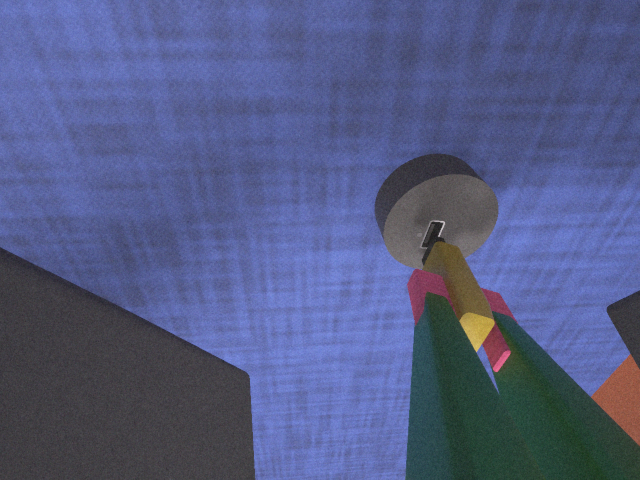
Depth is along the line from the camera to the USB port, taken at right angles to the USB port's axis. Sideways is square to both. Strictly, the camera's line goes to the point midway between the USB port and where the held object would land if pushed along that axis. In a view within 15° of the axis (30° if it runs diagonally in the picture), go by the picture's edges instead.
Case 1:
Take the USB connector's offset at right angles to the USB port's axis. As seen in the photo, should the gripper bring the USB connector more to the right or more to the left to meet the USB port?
It should bring it more to the right.
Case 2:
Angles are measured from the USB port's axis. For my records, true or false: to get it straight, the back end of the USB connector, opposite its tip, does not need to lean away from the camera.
False
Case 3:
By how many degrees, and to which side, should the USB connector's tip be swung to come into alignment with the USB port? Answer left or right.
3 degrees, left
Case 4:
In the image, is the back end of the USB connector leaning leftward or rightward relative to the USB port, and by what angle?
Leftward, 3°
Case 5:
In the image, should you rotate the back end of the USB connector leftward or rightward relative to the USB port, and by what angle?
Rightward, 3°
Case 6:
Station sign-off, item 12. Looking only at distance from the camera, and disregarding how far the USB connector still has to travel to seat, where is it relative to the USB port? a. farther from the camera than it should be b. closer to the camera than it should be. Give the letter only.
a
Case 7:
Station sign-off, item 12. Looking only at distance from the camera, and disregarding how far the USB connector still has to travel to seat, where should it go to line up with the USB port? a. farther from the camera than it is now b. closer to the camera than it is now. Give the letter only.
b
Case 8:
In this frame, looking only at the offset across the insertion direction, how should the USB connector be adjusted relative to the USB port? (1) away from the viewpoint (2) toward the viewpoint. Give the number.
2
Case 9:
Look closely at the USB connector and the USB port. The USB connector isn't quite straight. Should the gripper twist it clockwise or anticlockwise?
anticlockwise
